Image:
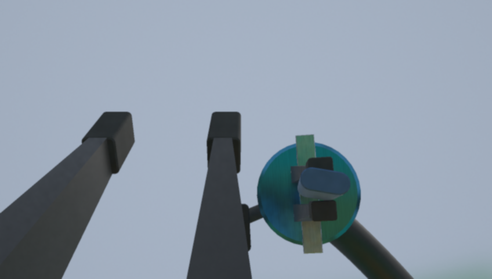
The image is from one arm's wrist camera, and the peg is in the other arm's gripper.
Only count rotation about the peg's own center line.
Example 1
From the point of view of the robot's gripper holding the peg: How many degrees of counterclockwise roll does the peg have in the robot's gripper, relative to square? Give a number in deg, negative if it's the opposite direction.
13
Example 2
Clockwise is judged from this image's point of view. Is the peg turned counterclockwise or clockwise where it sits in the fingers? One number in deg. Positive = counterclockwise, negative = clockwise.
-13
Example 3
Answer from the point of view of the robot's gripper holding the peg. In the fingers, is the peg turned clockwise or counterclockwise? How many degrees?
Counterclockwise, 13°
